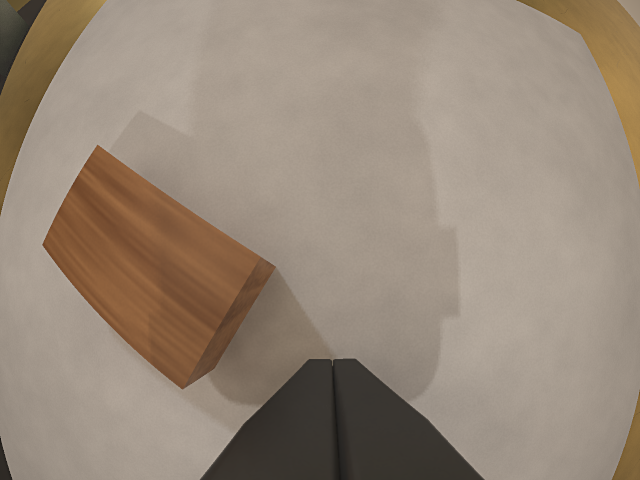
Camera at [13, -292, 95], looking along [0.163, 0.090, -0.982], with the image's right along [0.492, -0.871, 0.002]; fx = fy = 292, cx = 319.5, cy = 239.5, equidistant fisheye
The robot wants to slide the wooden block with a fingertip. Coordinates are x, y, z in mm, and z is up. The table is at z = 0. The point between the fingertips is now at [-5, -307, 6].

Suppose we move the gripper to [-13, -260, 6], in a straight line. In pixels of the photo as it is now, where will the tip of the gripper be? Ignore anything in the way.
[195, 310]

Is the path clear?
No.

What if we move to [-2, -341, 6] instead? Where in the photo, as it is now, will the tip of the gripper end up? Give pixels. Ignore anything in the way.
[425, 401]

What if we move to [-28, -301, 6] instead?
[281, 414]

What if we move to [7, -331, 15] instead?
[425, 374]
